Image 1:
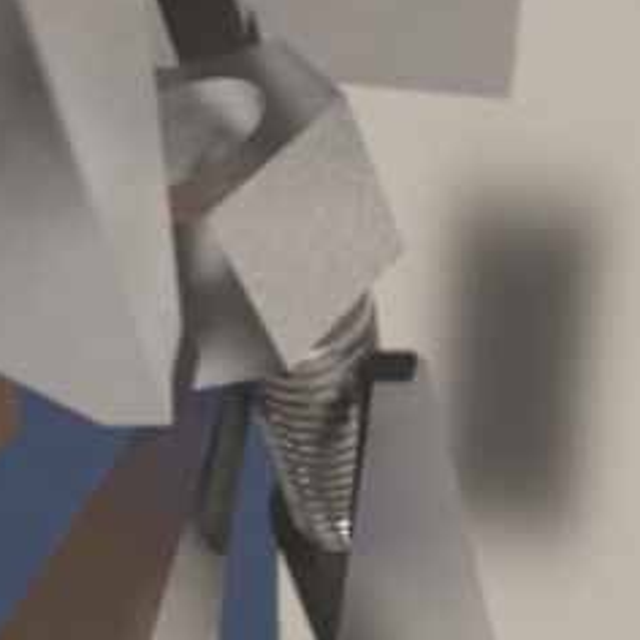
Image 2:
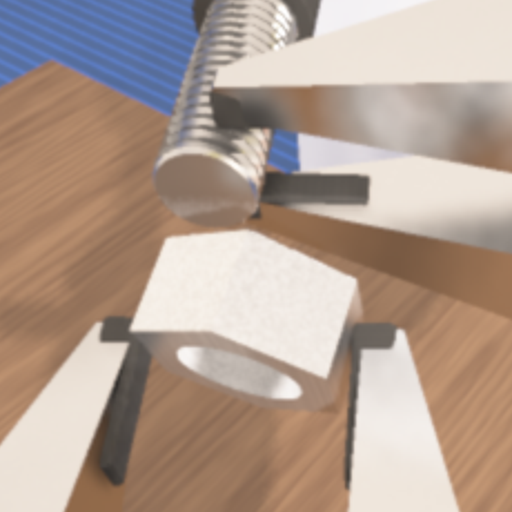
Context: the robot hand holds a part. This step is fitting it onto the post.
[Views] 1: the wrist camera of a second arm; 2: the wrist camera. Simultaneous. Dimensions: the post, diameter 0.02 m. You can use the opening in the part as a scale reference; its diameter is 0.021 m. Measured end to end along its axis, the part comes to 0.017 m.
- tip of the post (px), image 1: (297, 297)
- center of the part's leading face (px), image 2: (271, 283)
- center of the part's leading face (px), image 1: (236, 284)
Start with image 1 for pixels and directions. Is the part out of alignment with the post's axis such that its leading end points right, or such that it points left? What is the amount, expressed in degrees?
right, 10°
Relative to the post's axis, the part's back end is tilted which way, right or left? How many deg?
left, 10°
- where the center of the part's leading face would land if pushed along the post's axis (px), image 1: (271, 395)
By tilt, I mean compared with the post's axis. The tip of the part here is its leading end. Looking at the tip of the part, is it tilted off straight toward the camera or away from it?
Toward
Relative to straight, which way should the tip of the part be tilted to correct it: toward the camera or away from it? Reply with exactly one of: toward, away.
away
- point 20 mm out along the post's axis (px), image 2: (180, 274)
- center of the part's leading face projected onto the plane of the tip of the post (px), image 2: (288, 201)
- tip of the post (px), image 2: (204, 192)
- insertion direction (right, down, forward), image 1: [-0.01, 0.56, 0.83]
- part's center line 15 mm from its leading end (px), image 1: (167, 157)
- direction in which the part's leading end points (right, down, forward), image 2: [0.26, -0.92, 0.31]
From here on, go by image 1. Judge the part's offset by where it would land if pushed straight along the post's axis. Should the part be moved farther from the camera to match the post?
Yes
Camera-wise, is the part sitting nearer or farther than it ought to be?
nearer
